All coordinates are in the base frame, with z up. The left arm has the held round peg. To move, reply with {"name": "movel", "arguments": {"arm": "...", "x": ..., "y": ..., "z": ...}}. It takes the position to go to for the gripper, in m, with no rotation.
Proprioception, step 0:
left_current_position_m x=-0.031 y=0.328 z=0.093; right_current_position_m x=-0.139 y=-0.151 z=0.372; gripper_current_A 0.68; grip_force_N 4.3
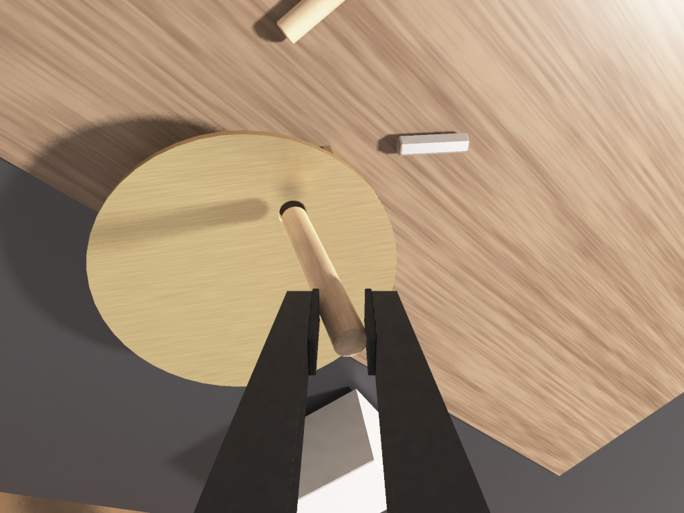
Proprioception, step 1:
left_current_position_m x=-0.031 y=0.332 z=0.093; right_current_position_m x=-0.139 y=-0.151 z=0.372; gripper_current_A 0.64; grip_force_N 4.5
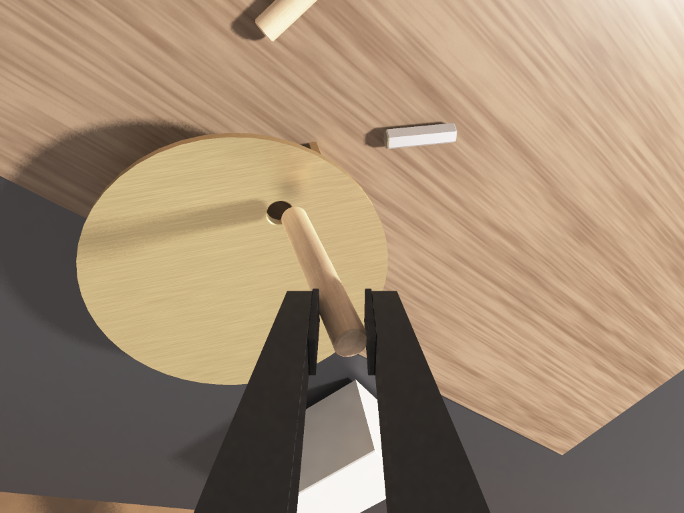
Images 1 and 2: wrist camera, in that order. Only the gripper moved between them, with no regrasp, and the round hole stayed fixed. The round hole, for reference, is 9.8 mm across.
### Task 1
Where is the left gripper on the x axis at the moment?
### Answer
-0.031 m
